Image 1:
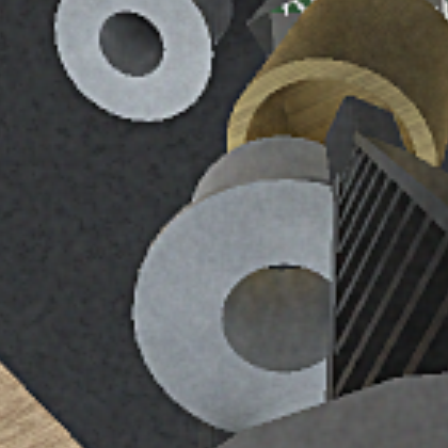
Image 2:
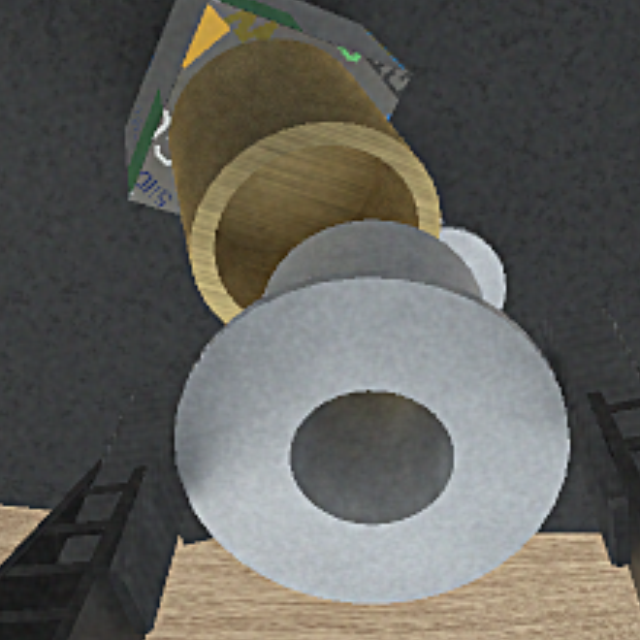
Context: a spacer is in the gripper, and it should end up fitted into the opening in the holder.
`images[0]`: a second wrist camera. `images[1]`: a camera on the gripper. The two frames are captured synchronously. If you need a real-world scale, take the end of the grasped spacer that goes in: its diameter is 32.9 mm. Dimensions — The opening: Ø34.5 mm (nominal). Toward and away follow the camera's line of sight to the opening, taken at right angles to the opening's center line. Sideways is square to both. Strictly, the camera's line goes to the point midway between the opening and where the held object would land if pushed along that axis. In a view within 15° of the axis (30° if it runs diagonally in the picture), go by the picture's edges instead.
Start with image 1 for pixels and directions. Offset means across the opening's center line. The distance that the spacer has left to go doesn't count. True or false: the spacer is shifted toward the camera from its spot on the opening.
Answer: False
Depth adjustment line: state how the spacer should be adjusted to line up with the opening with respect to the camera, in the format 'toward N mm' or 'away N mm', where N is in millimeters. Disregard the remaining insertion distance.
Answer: toward 2.4 mm
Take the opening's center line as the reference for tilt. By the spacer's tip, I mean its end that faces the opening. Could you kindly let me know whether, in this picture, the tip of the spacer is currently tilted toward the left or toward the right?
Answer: The tip is tilted toward the left.
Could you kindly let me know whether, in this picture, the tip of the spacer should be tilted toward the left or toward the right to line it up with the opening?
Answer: The tip should be tilted toward the right.
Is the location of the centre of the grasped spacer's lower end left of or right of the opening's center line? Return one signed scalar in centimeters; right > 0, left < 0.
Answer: -0.24
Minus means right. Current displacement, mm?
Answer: 2.4 mm
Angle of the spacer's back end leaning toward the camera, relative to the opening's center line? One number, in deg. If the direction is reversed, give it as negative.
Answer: 14.5
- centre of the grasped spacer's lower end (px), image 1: [282, 223]
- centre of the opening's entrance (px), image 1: [329, 158]
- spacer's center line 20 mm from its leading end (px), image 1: [283, 276]
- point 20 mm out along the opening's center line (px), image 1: [303, 212]
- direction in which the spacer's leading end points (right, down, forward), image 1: [0.00, -0.44, 0.90]
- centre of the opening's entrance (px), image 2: [318, 242]
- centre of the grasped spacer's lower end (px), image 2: [373, 327]
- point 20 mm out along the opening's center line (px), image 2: [349, 309]
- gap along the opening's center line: 2.25 cm
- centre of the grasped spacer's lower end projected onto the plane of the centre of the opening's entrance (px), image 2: [335, 250]
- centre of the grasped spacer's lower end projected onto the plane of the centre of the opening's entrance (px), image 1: [313, 162]
